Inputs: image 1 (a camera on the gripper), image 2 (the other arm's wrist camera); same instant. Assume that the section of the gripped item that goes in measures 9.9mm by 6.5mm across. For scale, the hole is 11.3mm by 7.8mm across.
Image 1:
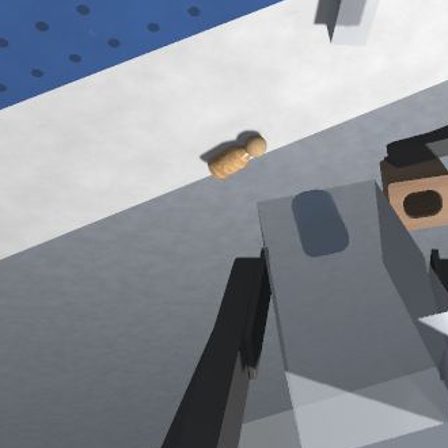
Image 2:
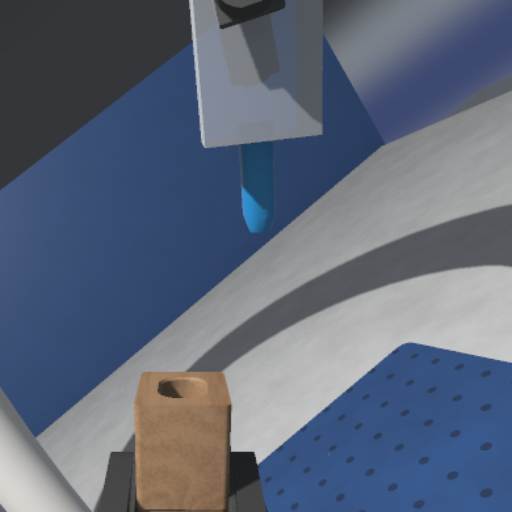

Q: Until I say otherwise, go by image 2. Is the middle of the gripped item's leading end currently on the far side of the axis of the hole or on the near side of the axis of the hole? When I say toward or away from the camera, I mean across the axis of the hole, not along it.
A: Far side

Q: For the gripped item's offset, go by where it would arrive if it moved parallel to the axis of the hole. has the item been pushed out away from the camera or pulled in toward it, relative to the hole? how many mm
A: pushed out away from the camera, 32 mm

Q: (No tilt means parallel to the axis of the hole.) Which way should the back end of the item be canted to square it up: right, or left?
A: It should be canted right.

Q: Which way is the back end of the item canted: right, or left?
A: It's canted left.

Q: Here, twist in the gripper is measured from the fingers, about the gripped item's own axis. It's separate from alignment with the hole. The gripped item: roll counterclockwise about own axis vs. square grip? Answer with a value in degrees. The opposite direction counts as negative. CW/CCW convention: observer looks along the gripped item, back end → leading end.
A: 7

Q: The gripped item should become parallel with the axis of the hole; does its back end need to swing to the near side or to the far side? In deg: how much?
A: Far side, 9°

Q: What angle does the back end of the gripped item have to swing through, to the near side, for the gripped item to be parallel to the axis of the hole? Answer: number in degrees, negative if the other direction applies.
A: -9

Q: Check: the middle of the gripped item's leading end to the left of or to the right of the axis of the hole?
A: Right

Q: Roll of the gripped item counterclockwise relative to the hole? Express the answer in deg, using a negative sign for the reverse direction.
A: -1
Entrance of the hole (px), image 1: [422, 204]
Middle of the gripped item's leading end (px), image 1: [310, 198]
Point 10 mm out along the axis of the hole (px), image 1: [428, 216]
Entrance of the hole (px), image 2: [182, 386]
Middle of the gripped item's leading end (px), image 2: [259, 229]
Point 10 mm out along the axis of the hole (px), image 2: [183, 331]
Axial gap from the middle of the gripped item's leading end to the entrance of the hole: 26 mm
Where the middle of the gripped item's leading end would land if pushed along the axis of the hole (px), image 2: [254, 346]
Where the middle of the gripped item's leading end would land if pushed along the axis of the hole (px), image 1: [311, 166]

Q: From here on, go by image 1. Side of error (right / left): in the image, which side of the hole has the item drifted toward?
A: Left

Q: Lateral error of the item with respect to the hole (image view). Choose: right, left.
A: Left
